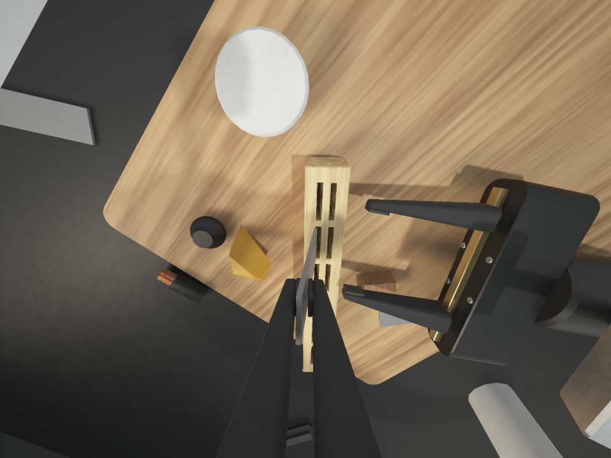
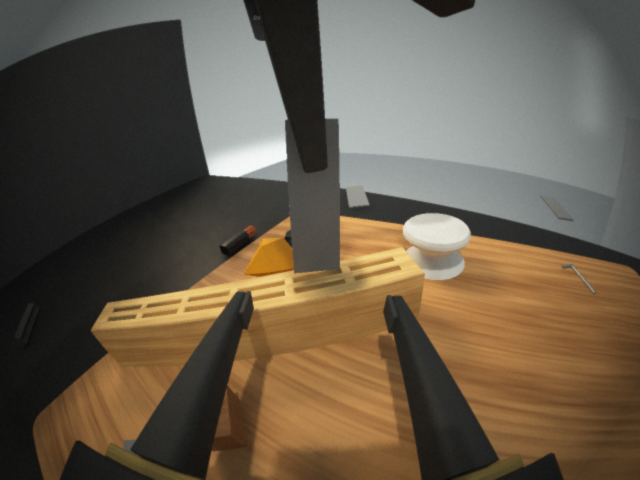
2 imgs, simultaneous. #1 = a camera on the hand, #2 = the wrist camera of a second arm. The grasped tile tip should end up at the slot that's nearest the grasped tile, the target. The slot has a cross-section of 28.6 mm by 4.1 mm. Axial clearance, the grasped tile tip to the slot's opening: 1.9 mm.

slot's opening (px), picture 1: (317, 243)
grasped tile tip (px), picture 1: (315, 244)
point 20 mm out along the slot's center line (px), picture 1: (318, 257)
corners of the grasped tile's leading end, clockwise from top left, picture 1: (314, 227), (317, 227), (315, 259), (312, 259)
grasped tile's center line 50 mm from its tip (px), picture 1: (307, 278)
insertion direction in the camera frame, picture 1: [0.01, -0.44, 0.90]
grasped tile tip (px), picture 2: (317, 270)
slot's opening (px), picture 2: (317, 275)
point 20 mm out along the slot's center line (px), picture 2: (311, 246)
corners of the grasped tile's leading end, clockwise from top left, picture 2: (294, 271), (339, 267), (339, 269), (294, 273)
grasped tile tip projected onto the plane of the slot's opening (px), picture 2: (317, 273)
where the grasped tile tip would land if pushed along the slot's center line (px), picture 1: (315, 242)

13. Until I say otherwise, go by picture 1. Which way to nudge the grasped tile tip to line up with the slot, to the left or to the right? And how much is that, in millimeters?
right, 2 mm

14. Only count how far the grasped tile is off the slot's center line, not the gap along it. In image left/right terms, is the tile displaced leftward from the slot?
Yes

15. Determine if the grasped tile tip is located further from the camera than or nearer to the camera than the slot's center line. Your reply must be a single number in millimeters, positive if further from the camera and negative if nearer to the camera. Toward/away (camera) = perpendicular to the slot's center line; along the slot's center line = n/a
-1

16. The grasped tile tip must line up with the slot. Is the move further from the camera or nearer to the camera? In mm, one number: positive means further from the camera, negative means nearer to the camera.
+1

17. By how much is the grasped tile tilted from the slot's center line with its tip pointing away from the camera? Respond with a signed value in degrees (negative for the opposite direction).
+8

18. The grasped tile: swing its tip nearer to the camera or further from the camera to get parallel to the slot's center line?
nearer

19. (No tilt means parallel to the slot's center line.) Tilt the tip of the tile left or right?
Left

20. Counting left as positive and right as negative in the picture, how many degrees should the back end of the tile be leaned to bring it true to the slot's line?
-6°
